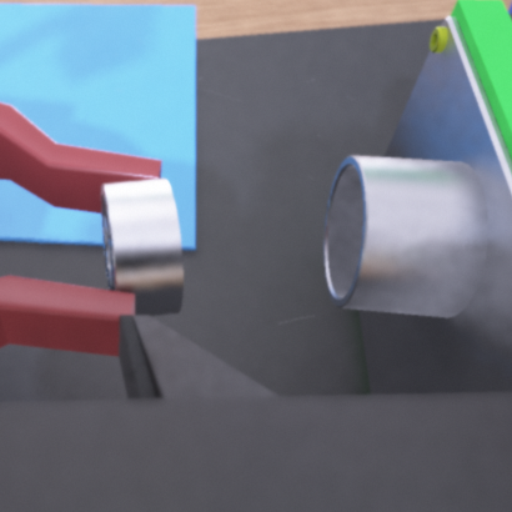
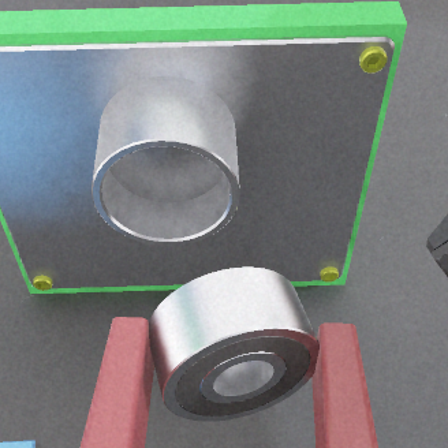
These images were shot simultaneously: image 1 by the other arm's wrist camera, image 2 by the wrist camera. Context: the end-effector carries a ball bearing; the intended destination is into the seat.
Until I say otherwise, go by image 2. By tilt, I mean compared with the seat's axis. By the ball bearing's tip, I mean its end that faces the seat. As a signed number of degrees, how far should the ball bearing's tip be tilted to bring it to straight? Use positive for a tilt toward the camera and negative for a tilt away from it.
+1.9°
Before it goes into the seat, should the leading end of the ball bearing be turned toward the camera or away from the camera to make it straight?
toward
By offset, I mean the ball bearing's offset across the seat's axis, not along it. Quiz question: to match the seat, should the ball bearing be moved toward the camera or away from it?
Away from it
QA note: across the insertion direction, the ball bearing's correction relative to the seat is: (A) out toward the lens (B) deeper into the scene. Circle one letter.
B
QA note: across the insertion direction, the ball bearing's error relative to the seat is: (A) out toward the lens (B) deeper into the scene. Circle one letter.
A
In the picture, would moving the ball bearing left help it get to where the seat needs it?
Yes
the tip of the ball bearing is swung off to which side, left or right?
left
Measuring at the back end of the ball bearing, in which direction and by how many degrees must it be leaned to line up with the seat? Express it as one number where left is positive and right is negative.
+13.6°
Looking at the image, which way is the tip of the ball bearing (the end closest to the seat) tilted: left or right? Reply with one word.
left
